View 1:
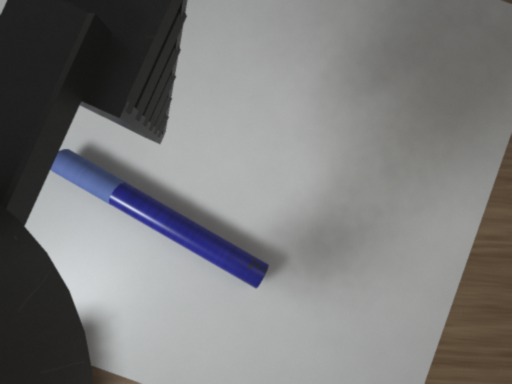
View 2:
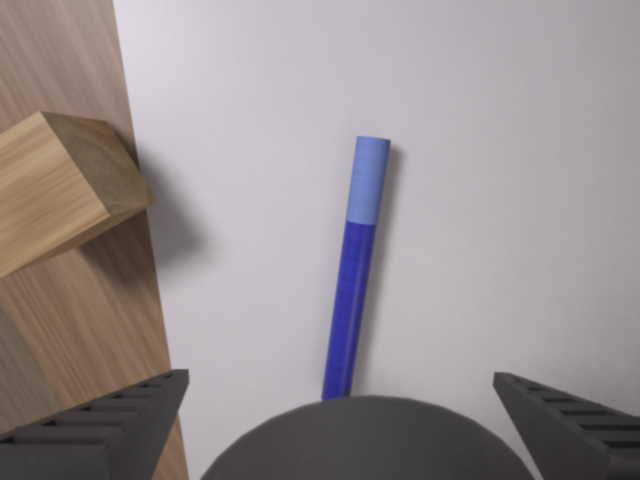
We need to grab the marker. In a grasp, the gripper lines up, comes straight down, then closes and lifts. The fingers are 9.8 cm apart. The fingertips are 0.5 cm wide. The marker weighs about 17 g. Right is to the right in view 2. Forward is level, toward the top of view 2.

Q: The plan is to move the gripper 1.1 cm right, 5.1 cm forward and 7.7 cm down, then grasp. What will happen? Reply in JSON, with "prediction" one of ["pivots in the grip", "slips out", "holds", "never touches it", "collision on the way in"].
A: {"prediction": "holds"}

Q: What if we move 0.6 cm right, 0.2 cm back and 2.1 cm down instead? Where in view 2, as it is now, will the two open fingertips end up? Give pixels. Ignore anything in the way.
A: (224, 347) and (484, 350)
